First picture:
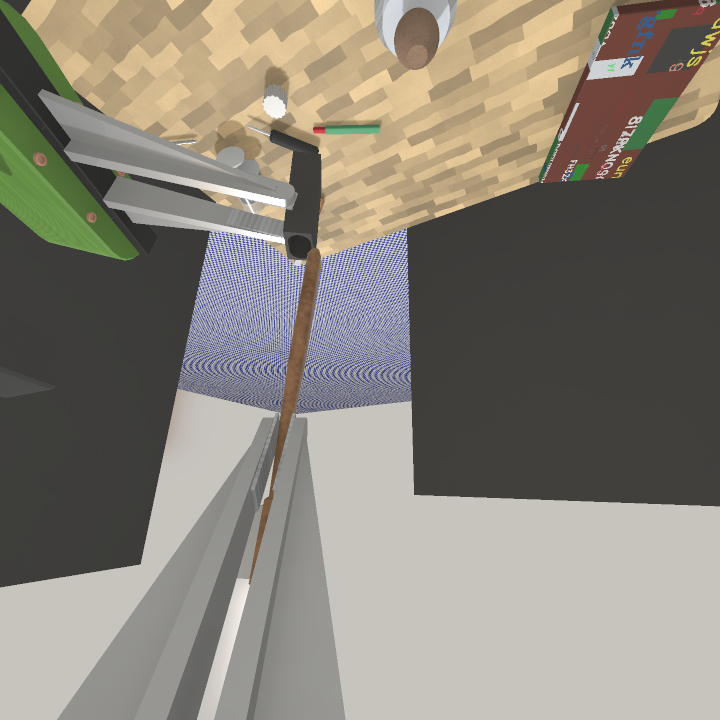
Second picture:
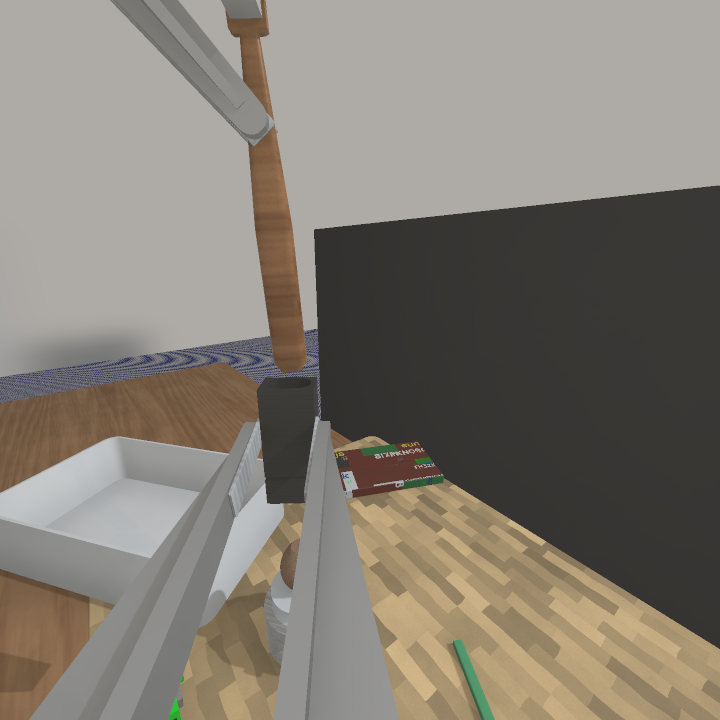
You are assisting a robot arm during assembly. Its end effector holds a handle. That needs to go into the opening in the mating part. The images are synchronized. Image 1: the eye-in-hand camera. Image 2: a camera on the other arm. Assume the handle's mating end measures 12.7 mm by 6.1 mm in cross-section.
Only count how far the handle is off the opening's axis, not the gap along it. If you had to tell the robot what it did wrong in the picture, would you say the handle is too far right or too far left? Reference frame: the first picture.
I'd say it's too far right.
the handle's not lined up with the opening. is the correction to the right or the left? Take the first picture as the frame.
to the left
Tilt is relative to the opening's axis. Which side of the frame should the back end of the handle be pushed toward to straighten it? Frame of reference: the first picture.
Right
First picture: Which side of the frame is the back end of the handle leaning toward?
Left
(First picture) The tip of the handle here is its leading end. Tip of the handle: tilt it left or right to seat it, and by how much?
Left by 4°
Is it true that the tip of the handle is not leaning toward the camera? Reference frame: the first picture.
Yes
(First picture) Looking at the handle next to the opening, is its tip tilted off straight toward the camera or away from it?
Its tip is tilted off away from the camera.
